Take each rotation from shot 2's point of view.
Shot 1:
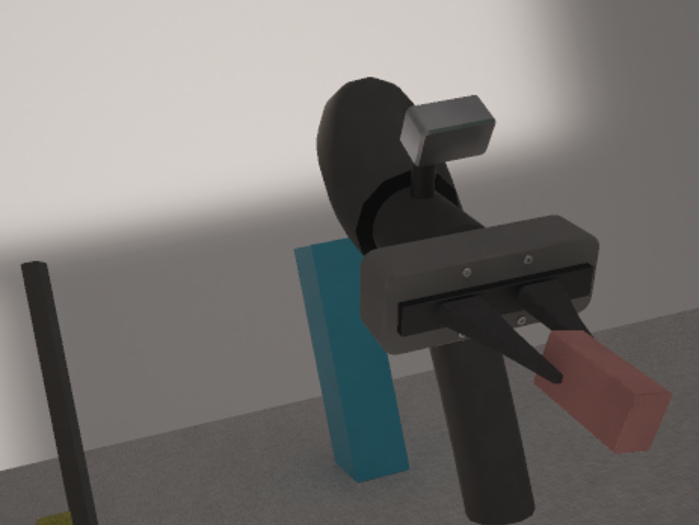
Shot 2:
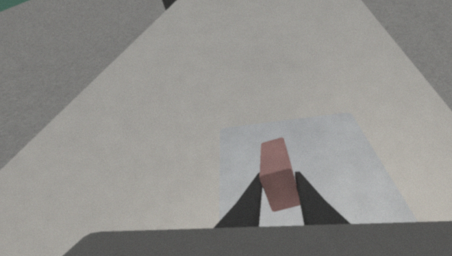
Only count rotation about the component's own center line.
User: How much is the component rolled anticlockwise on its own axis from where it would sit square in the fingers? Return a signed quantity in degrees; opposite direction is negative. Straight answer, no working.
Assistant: 14
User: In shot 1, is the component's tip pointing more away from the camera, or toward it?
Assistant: Toward
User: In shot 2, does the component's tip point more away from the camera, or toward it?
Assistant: Away
